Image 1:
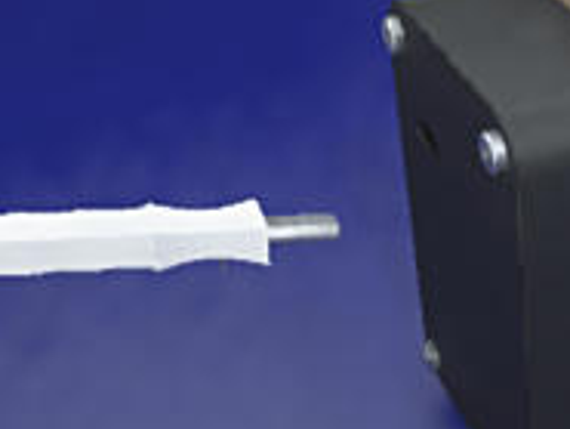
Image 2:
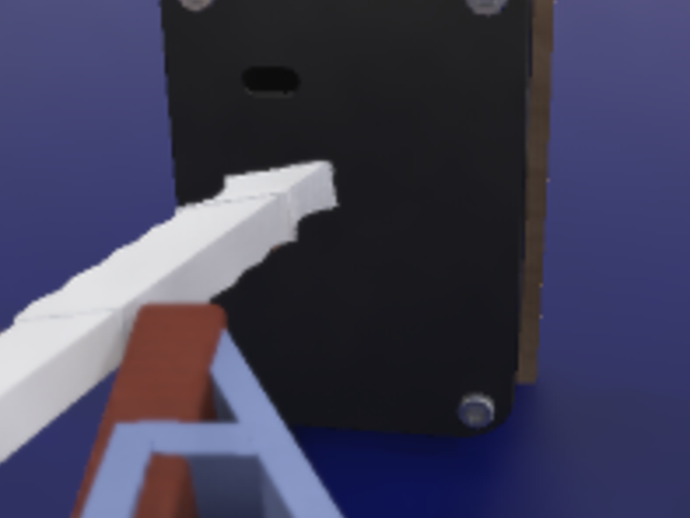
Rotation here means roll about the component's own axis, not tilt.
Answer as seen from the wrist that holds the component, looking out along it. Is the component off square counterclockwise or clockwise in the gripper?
Counterclockwise
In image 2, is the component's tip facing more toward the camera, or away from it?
Away
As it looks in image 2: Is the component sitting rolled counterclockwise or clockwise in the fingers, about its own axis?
Counterclockwise
